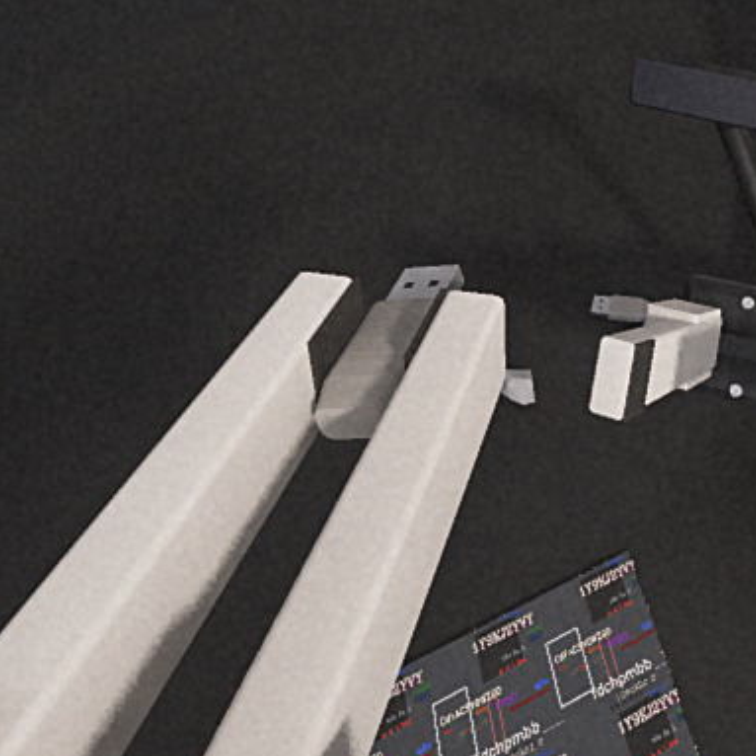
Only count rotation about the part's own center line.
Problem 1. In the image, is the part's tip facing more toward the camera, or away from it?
away

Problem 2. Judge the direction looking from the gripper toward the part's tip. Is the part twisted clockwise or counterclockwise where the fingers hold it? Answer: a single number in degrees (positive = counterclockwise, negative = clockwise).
+13

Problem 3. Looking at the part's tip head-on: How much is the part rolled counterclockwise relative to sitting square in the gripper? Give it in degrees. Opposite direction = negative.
-13
